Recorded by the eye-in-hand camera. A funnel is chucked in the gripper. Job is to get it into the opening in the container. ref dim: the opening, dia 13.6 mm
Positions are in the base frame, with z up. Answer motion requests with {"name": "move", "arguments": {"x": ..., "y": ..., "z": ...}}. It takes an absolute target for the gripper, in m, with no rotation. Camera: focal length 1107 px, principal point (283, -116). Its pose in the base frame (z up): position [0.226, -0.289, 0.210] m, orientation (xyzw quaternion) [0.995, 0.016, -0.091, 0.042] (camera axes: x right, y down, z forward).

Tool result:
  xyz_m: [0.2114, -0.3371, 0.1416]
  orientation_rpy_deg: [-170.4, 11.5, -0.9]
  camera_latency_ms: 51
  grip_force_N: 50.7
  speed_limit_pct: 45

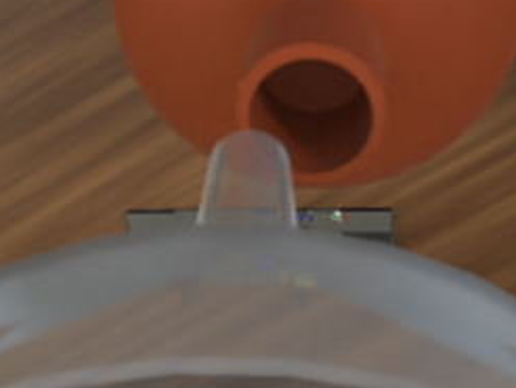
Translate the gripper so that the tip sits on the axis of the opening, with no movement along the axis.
{"name": "move", "arguments": {"x": 0.2178, "y": -0.3326, "z": 0.1414}}
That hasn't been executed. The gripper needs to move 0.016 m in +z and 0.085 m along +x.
{"name": "move", "arguments": {"x": 0.2964, "y": -0.3371, "z": 0.1576}}
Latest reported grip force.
50.7 N
